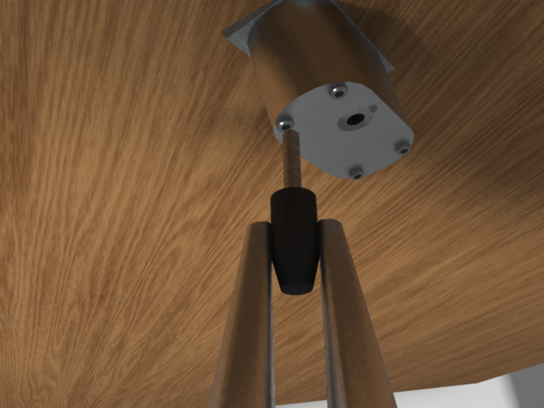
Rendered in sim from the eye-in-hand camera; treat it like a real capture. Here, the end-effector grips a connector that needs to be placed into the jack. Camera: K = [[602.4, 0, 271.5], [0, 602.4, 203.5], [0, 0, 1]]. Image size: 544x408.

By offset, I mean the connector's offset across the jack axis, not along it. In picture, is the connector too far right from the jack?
No
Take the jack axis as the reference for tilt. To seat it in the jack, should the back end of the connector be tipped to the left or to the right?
right
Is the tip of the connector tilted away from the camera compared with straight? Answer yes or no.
yes
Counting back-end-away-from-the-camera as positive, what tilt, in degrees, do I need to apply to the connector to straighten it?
5 degrees
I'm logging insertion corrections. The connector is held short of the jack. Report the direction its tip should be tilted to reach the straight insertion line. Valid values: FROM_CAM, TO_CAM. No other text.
TO_CAM
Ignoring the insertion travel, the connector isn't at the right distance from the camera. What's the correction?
Move it farther from the camera.
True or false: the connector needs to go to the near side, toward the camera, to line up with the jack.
False
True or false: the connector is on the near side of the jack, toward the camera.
True
